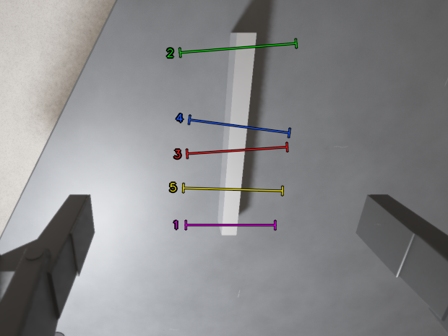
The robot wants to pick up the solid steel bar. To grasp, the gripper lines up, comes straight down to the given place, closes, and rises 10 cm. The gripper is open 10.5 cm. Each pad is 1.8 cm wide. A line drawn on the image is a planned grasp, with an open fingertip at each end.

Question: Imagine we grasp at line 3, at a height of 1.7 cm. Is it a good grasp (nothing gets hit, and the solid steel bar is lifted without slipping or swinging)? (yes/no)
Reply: yes
